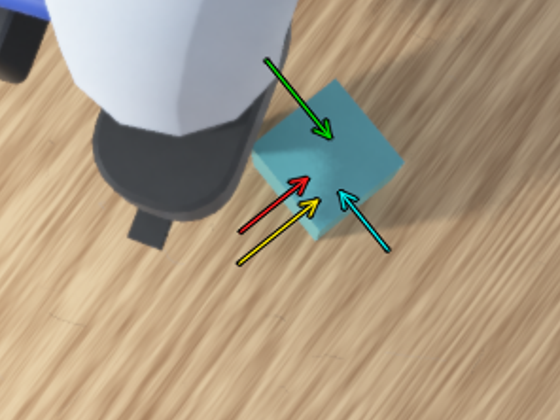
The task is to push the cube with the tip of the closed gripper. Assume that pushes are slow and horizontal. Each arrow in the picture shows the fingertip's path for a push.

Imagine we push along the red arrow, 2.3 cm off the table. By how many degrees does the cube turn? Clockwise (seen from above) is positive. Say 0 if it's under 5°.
0
